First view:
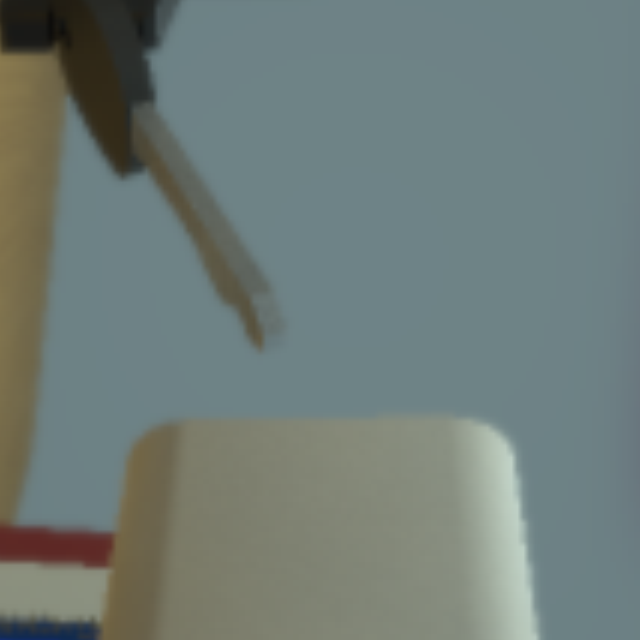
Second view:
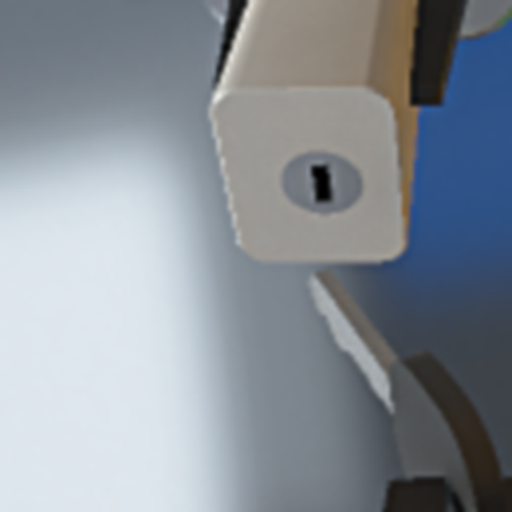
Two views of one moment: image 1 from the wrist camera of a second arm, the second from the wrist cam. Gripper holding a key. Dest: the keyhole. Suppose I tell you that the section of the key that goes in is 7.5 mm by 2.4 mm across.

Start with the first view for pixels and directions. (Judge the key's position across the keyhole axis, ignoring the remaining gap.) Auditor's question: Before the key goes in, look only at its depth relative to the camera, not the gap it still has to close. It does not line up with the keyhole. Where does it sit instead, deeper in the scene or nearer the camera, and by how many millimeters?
Nearer the camera, 4 mm
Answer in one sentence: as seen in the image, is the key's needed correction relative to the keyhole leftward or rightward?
Its needed correction is rightward.
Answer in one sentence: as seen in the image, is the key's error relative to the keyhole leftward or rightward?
Its error is leftward.
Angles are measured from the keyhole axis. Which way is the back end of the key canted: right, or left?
It's canted left.
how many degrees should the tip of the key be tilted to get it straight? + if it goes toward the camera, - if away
+12°
